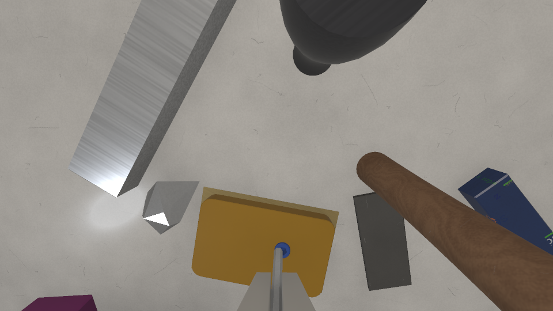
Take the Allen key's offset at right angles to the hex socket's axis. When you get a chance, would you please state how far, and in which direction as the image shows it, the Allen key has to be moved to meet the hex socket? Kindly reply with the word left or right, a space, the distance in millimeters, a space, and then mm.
right 2 mm
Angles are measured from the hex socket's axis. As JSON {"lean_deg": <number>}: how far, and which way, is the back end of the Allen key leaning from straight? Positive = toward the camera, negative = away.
{"lean_deg": -8.0}
